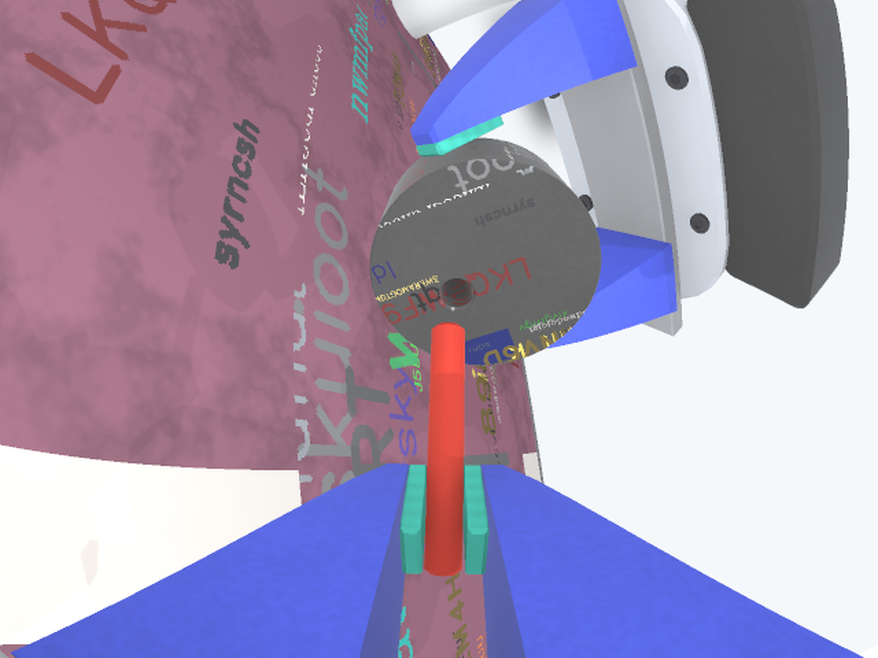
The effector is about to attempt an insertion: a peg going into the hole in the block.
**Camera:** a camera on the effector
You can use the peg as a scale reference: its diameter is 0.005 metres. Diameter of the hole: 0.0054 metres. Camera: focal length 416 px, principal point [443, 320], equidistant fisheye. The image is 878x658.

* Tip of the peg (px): [448, 326]
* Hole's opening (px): [456, 294]
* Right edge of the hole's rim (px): [473, 294]
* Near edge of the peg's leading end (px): [447, 321]
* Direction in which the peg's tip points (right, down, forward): [0.02, -0.91, 0.42]
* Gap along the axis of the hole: 6 mm
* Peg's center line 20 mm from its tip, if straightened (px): [447, 429]
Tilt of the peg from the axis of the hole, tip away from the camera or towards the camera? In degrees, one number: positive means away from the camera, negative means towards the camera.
-30
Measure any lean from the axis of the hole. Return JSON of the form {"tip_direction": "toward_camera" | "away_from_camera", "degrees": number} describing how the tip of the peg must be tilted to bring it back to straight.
{"tip_direction": "away_from_camera", "degrees": 30}
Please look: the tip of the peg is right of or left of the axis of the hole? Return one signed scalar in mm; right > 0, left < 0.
-1
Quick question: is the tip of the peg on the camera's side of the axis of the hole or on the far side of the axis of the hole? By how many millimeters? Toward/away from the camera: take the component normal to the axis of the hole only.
2 mm to the far side
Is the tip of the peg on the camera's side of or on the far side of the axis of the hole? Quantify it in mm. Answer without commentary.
2 mm to the far side
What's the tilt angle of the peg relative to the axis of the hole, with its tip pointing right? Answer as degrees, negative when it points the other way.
1
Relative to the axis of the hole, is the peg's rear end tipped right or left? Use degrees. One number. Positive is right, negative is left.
-1
